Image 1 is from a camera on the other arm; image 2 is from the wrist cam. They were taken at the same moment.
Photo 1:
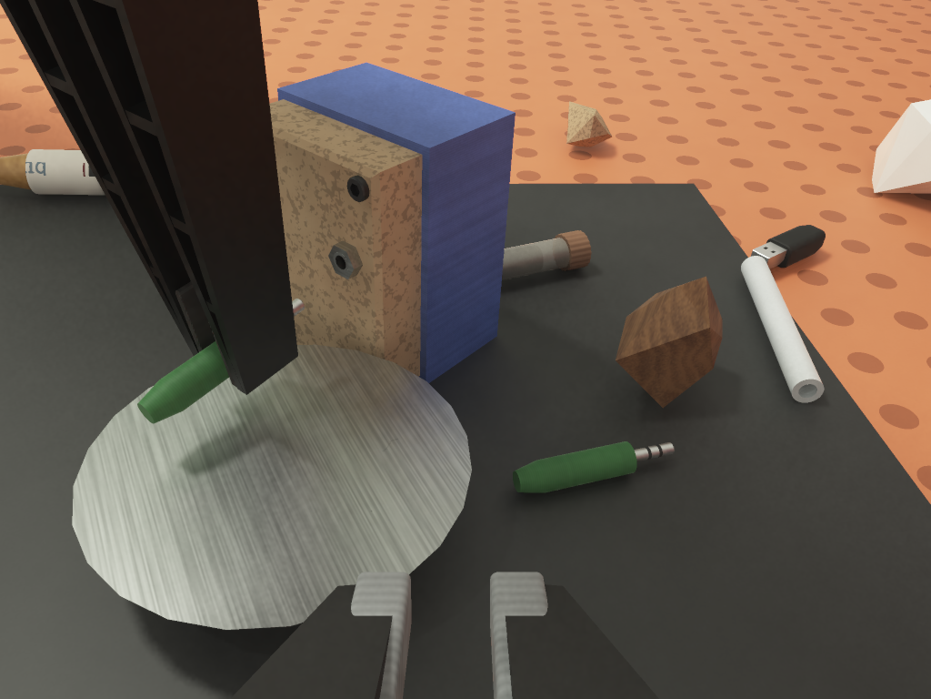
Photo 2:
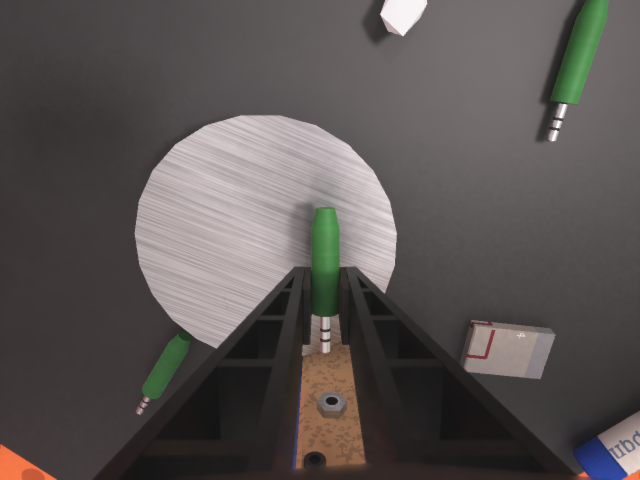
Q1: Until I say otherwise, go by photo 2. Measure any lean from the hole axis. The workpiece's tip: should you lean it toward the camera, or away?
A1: away
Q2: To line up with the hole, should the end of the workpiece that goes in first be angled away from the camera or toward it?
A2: away
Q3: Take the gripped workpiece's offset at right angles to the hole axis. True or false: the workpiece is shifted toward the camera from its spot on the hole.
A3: False
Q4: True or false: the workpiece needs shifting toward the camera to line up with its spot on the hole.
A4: True
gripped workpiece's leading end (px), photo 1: (301, 302)
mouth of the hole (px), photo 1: (340, 262)
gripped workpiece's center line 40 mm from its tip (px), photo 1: (175, 392)
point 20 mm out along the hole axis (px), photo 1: (283, 291)
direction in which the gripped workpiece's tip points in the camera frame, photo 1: [0.63, -0.56, 0.53]
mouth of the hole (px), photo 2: (331, 401)
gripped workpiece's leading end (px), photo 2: (325, 351)
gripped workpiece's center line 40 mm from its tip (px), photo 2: (325, 234)
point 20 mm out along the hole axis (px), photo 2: (333, 350)
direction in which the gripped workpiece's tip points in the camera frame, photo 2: [0.00, 0.98, 0.19]
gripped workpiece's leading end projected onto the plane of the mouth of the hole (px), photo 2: (324, 392)
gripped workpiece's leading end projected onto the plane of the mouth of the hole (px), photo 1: (347, 278)
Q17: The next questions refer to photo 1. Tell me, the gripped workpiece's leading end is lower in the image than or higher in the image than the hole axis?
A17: lower
